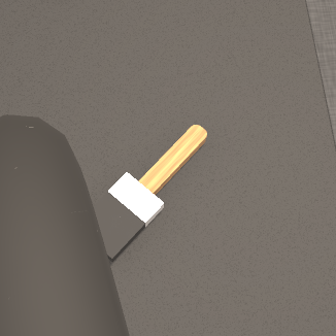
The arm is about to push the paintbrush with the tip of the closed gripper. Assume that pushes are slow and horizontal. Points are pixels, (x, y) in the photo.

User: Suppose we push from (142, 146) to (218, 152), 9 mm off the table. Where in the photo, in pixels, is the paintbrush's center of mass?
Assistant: (140, 195)

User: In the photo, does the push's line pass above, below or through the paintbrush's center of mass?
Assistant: Above it

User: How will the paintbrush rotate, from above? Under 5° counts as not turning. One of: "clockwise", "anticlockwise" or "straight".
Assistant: clockwise
